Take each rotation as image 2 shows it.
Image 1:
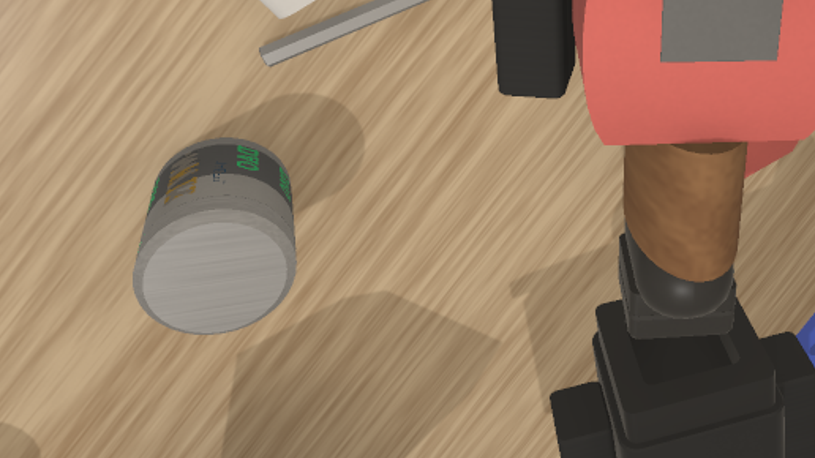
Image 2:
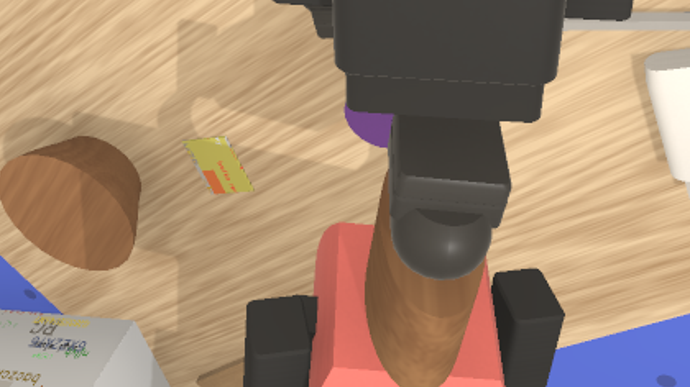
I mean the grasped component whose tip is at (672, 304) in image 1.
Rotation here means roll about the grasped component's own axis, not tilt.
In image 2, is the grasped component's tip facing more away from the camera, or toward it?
toward
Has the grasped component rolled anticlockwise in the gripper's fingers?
no
